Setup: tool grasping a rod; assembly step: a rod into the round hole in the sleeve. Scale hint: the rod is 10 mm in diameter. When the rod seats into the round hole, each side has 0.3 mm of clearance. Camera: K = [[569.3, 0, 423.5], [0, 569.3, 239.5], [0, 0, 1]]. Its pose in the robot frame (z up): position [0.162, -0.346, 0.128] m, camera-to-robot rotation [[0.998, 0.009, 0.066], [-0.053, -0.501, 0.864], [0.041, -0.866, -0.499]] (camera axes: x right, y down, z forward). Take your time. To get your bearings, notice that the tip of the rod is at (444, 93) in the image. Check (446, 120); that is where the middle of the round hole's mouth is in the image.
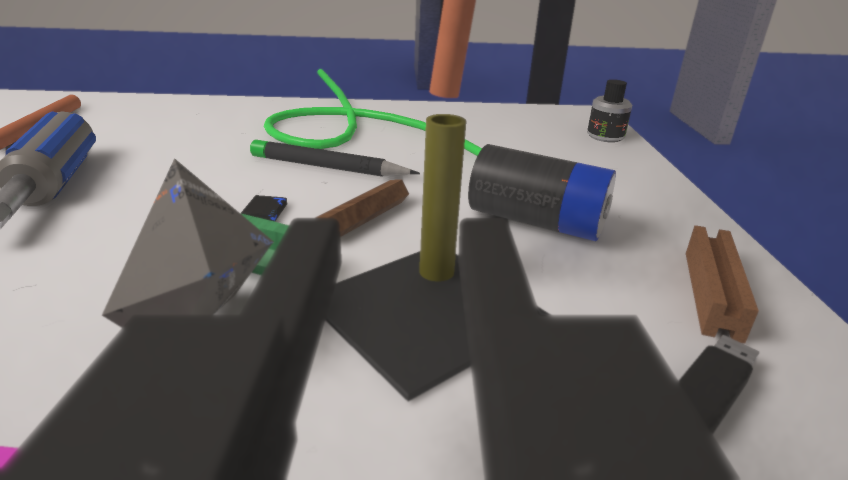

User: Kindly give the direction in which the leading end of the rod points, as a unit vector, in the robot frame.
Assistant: [-0.11, -0.02, -0.99]

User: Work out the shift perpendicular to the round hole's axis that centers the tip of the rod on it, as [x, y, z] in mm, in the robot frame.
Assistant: [1.4, 1.0, 0.0]

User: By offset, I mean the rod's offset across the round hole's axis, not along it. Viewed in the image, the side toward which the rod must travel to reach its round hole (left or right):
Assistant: Right

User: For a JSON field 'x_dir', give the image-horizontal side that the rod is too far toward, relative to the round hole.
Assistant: left

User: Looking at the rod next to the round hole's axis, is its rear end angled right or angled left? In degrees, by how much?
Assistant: Right, 6.3 degrees

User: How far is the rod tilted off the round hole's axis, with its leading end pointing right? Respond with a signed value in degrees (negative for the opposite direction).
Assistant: -6.3

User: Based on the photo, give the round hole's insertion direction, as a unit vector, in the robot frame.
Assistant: [0.00, 0.00, -1.00]

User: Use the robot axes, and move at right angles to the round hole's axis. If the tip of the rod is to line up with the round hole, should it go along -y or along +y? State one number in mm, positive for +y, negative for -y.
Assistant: 1.0
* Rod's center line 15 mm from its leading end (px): (451, 48)
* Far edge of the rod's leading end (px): (444, 90)
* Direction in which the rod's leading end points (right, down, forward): [-0.15, 0.87, 0.47]
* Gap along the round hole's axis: 9.4 mm
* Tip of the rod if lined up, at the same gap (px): (447, 93)
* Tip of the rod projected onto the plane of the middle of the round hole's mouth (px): (442, 120)
